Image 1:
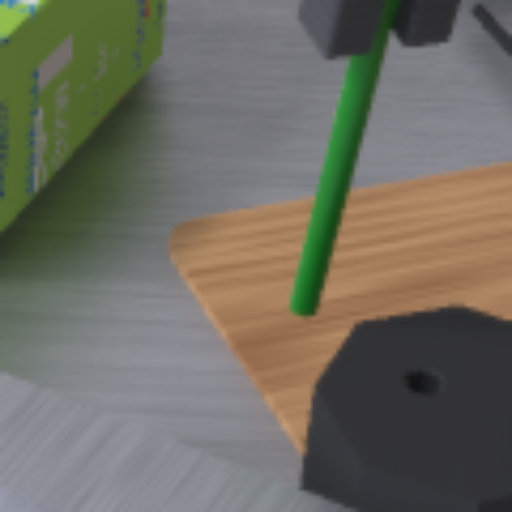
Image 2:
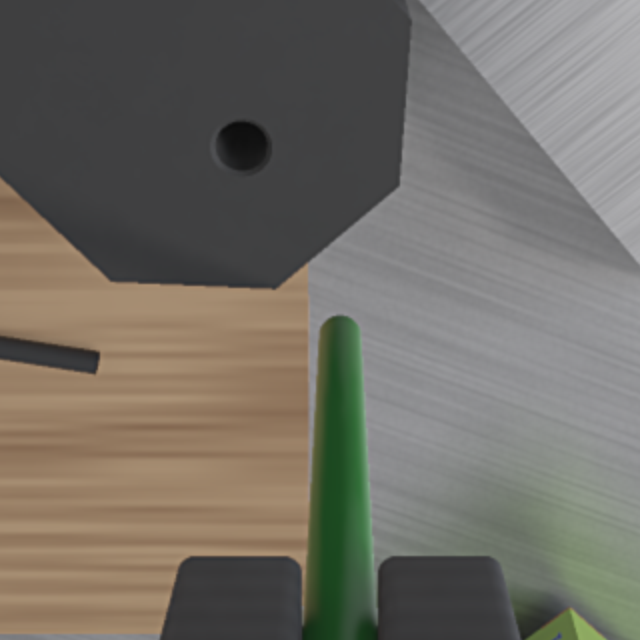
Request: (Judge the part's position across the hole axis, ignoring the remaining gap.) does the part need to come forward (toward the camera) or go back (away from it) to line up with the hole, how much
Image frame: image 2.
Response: forward, 19 mm
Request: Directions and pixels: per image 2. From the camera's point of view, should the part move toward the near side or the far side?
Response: Toward the near side.
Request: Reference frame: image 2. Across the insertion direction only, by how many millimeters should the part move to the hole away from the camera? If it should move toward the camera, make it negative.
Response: -19 mm
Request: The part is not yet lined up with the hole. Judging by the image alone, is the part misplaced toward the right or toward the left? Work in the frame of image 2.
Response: Toward the right
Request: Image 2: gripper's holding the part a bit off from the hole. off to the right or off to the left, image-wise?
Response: to the right
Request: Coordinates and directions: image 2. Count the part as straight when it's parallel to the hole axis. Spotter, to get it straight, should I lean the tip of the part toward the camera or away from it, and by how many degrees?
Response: Toward the camera, 9°
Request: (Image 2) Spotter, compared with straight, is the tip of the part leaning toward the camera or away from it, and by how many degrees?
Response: Away from the camera, 9°
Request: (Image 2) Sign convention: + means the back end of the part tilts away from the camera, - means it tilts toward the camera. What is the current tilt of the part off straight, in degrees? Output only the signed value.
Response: -9
